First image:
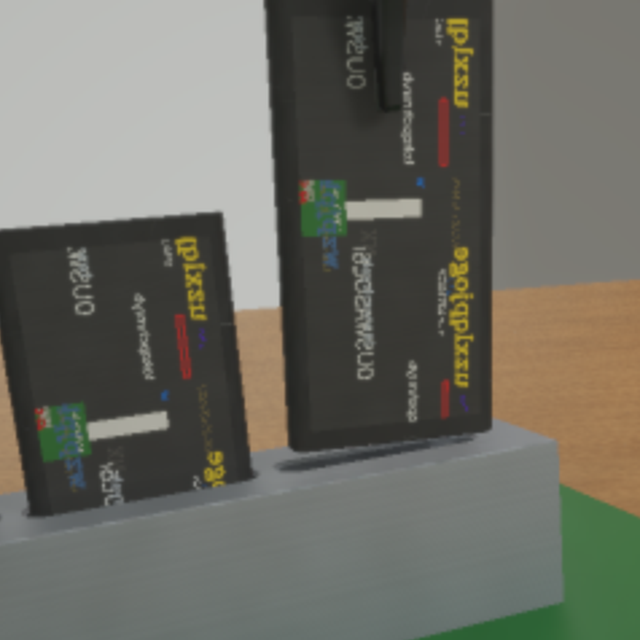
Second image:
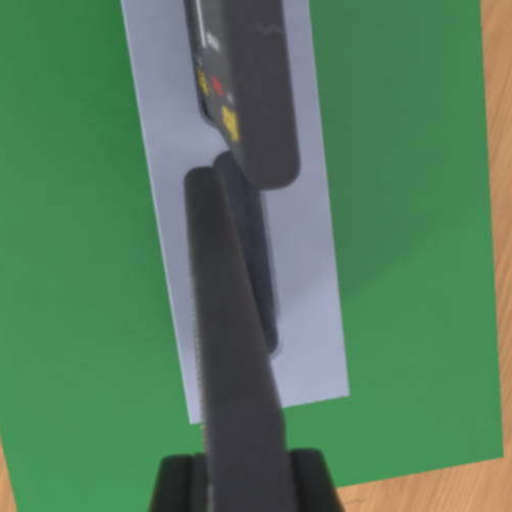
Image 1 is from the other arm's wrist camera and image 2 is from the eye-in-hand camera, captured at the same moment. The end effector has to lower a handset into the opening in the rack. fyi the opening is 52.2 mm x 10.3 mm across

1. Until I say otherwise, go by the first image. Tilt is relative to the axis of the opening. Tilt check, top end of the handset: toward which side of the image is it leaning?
Right

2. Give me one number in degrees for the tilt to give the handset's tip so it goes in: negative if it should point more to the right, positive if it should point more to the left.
-2.9°

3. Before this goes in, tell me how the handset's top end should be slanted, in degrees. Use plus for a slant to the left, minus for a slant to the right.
+2.9°

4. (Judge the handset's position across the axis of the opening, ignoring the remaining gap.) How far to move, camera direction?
9 mm away from the camera.

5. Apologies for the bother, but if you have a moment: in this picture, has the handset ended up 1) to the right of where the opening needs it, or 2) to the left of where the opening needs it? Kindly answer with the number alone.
1

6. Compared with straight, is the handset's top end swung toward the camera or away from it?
The top end is swung toward the camera.

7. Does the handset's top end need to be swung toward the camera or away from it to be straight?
The top end needs to be swung away from the camera.

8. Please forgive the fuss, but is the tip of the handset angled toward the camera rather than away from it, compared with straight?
No
